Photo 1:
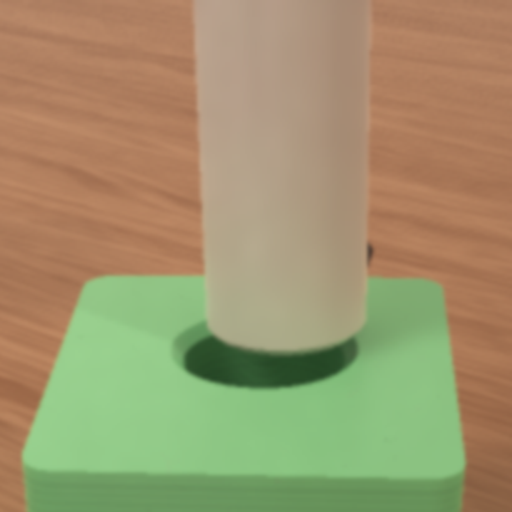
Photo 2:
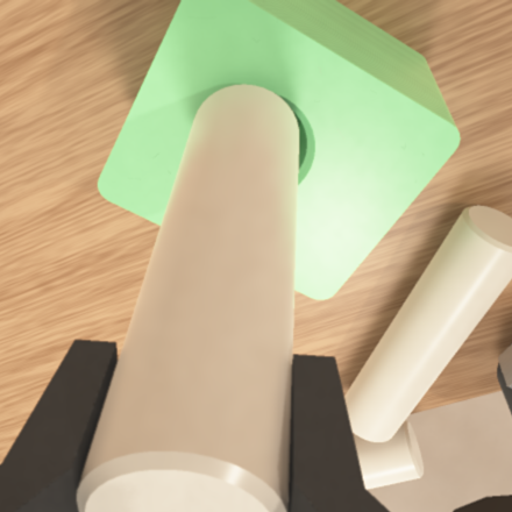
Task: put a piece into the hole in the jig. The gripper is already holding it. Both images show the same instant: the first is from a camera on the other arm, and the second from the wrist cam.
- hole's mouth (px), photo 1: (264, 348)
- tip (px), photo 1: (286, 326)
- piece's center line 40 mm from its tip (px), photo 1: (282, 79)
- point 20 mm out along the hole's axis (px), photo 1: (264, 230)
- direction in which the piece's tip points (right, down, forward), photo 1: [0.06, 0.84, 0.54]
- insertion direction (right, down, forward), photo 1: [0.04, 0.84, 0.55]
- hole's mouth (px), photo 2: (254, 148)
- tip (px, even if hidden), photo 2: (246, 133)
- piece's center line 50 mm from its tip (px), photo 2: (225, 255)
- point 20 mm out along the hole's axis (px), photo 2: (250, 188)
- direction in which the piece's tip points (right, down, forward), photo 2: [0.07, -0.64, 0.77]
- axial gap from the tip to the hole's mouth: 2.1 mm
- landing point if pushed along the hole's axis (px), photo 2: (246, 130)
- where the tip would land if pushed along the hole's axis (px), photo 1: (285, 338)
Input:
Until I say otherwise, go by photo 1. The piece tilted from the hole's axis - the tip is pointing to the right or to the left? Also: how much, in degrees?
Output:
right, 2°
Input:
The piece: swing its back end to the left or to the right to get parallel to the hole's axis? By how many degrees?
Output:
right, 2°
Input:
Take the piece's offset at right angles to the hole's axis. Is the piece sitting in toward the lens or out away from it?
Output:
out
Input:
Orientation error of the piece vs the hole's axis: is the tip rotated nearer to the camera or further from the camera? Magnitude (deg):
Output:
nearer, 1°
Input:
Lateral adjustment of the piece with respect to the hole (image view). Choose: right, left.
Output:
Left
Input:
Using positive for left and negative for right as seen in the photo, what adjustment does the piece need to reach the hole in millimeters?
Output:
+3.5 mm
